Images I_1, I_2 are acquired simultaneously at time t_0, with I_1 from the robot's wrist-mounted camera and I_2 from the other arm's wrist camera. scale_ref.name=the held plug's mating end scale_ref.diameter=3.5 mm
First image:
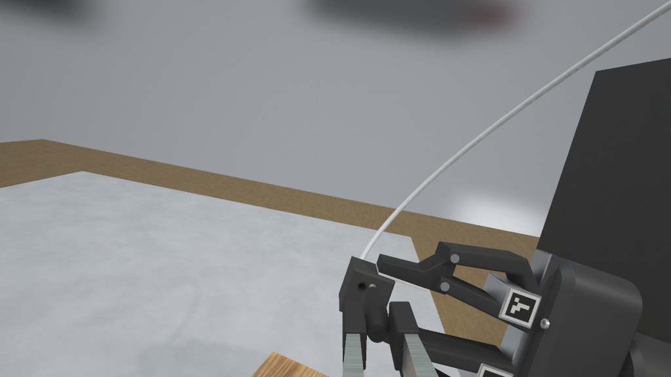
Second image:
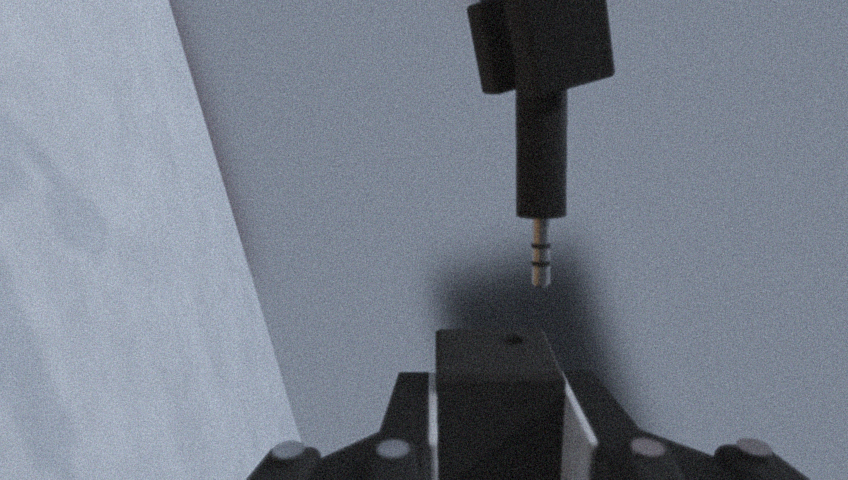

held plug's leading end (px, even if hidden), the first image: [372, 287]
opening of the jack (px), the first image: [362, 287]
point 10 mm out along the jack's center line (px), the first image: [363, 293]
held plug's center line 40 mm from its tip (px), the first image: [376, 322]
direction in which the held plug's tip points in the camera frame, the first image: [0.07, -0.03, 1.00]
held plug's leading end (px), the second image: [540, 285]
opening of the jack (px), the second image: [512, 340]
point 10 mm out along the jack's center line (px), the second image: [513, 294]
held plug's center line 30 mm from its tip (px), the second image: [541, 130]
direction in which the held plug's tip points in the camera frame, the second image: [0.04, 0.98, 0.20]
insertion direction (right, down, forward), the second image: [0.01, 0.96, 0.26]
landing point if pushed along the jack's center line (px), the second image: [538, 344]
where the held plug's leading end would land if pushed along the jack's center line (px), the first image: [369, 279]
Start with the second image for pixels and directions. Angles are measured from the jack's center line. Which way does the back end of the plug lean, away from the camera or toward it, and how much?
Away from the camera, 4 degrees.
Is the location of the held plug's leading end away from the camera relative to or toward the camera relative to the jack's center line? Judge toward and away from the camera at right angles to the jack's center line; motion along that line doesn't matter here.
toward
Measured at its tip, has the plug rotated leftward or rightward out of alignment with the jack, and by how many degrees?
Rightward, 2°
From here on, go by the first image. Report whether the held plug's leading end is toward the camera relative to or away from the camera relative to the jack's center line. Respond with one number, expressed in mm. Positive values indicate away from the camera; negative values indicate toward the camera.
-2.7
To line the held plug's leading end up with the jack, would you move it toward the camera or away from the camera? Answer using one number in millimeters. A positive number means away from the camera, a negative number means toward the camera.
+2.7
